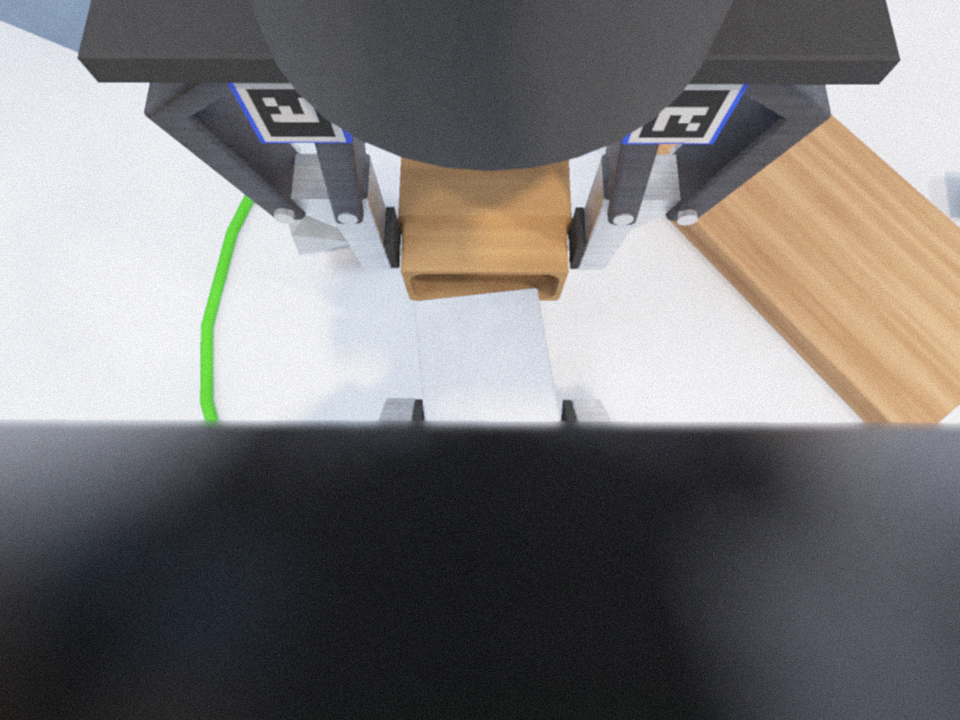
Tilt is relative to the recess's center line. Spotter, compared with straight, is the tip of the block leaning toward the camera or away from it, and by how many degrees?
Away from the camera, 4°
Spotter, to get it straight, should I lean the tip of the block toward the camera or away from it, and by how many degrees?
Toward the camera, 4°
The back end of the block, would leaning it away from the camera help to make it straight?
Yes
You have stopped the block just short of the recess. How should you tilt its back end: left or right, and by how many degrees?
Left, 7°
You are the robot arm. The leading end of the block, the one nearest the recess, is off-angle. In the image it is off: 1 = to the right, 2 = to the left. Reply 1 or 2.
2
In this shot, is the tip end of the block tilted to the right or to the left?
It's tilted to the left.
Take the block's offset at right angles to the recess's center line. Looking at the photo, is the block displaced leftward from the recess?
Yes
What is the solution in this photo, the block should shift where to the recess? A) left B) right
B
